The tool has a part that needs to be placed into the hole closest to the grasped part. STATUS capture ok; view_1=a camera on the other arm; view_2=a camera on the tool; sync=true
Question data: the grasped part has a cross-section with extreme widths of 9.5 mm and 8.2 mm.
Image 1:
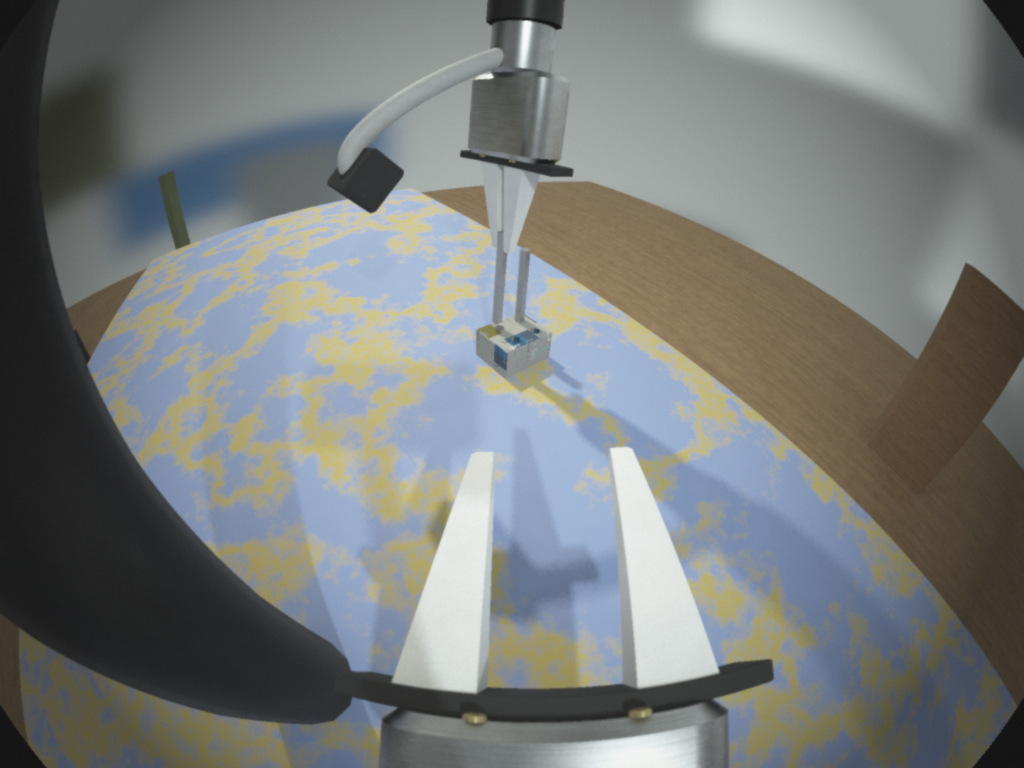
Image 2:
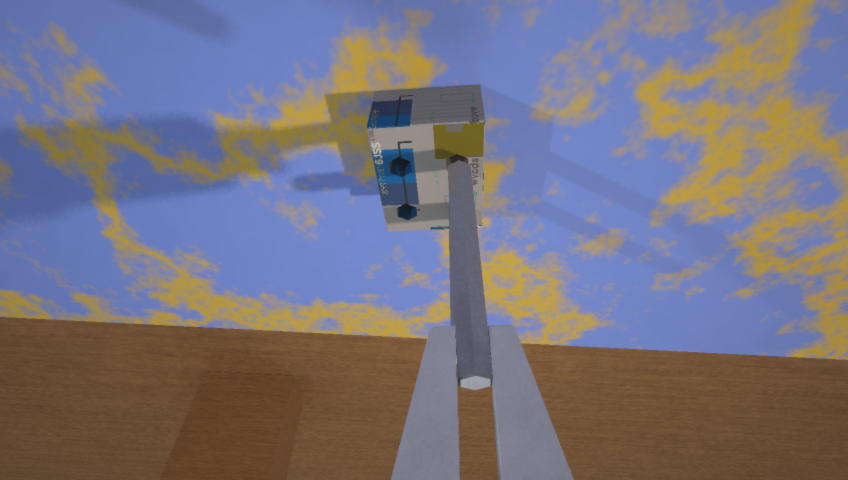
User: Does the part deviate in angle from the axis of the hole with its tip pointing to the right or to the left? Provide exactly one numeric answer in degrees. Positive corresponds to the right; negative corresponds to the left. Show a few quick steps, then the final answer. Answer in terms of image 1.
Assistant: Tip at [496, 321]
50 mm back along its center line: [500, 267]
If it were straight, that would be at [499, 268]
The difference has a component of 1.4 px to the right
At about 1.26 px/mm, that's 1.4 / 1.26 = 1.1 mm
Its back end leans asin(1.1 / 50) = 1° that way, so its tip points to the left
=> -1
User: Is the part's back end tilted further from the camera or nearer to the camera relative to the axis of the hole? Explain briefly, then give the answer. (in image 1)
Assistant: Tip at [496, 321]
50 mm back along its center line: [500, 267]
If it were straight, that would be at [499, 268]
The difference has a component of 1.1 px further from the camera
At about 0.5 px/mm, that's 1.1 / 0.5 = 2.2 mm
Its back end leans asin(2.2 / 50) = 3° that way, so its tip points nearer to the camera
=> Further
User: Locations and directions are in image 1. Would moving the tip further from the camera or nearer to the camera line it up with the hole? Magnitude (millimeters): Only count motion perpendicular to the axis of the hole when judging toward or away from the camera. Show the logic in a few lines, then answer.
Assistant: Image 1: tip at [496, 321], hole at [499, 327]
Image 2: tip at [459, 169], hole at [457, 164]
Let g be the gap along the axis, d the offset away from image 1's camera, and s the offset to the right in image 1
s ≈ -2.4 mm
In image 1 it looks 5.2 mm out along the axis: 0.84 g + 0.54 d = 5.2
In image 2 it looks 0.6 mm across the axis (right is positive): 0.77 d - 0.64 s = 0.6
Solving: g = 7.0 mm, d = -1.2 mm
=> Further, 1.2 mm
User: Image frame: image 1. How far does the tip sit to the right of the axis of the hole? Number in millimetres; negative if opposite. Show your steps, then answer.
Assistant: Tip at [496, 321], hole at [499, 327]
Gap along the axis ≈ 7.0 mm
Pushed straight in, it lands at [496, 328]
Its miss has a component of 2.8 px to the left
Scale that way ≈ 1.14 px/mm
Offset = 2.8 / 1.14 = 2.5 mm
=> -2.5
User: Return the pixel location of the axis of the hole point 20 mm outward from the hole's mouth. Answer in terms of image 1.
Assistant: [500, 308]
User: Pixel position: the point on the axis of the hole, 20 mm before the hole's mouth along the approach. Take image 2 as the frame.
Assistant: [458, 198]
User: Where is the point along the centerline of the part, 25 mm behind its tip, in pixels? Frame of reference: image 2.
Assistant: [462, 218]
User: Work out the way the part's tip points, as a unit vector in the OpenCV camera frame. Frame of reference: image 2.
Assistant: [0.01, -0.75, 0.67]
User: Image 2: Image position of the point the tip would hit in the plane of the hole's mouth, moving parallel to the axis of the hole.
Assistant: [458, 158]
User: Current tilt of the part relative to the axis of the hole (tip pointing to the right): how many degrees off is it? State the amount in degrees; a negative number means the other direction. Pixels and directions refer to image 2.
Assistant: -1
